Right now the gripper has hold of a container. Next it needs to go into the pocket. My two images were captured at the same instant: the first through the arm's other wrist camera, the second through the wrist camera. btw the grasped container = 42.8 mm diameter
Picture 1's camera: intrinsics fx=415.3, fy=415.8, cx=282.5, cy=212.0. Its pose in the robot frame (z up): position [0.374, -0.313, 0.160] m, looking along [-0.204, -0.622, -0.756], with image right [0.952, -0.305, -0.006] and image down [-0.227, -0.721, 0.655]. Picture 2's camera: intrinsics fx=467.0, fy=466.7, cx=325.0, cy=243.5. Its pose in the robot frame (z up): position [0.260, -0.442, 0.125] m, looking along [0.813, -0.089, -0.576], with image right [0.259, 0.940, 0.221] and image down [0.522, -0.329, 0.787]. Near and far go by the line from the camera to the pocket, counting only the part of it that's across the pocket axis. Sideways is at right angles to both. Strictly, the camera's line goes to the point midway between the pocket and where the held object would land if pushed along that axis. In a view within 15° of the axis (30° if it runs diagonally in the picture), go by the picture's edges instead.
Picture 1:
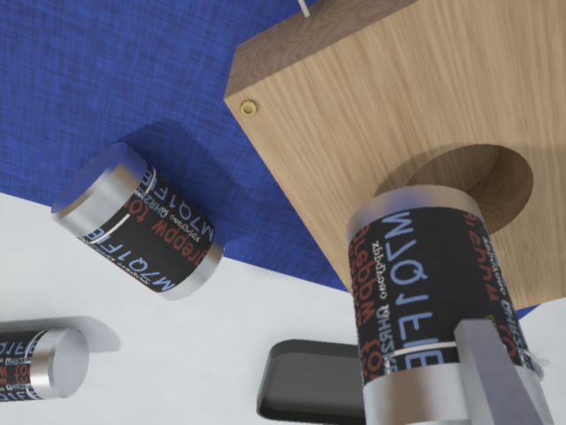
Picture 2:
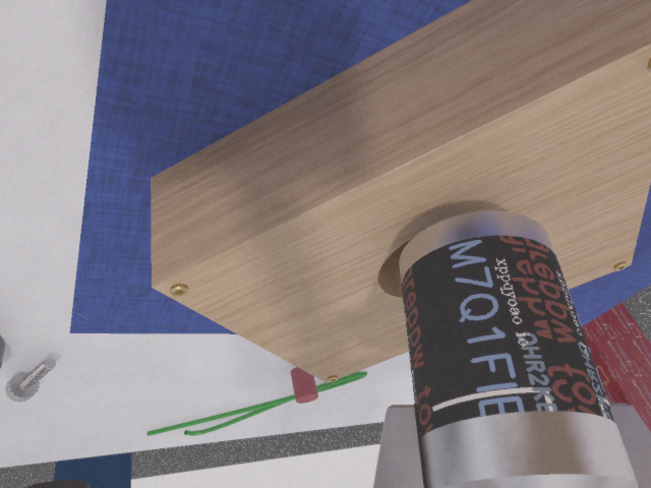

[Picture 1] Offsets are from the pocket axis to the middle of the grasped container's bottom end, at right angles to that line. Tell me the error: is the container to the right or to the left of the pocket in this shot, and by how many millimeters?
To the left, 19 millimeters
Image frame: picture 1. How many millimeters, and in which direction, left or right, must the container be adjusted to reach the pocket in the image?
19 mm, right
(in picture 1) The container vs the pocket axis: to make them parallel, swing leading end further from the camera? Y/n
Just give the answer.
yes
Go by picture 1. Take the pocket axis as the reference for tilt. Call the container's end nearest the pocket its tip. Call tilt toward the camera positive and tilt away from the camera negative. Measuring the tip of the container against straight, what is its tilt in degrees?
+11°
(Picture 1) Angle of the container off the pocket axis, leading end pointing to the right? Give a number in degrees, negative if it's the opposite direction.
6
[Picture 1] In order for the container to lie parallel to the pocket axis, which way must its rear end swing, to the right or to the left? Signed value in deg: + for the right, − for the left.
6
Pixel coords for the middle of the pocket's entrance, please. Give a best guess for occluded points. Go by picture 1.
[464, 199]
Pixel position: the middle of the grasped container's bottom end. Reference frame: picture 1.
[409, 221]
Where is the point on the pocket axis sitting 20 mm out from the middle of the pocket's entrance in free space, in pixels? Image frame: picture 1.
[484, 239]
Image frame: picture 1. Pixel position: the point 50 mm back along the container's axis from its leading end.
[444, 377]
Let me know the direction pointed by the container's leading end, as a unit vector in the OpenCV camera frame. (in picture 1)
[0.00, -0.81, 0.59]
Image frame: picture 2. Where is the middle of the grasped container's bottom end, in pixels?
[471, 252]
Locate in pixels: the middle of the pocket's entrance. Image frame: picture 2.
[441, 263]
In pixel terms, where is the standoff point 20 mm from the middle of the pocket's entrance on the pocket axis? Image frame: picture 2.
[463, 313]
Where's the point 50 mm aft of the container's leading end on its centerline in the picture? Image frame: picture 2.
[510, 428]
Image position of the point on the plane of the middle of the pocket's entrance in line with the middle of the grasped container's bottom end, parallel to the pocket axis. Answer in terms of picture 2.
[456, 223]
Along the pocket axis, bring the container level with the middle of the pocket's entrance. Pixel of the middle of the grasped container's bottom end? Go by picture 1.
[402, 200]
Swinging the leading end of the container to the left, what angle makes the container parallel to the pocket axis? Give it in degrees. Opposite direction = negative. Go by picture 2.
11
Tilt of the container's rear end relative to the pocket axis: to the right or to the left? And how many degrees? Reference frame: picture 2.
left, 11°
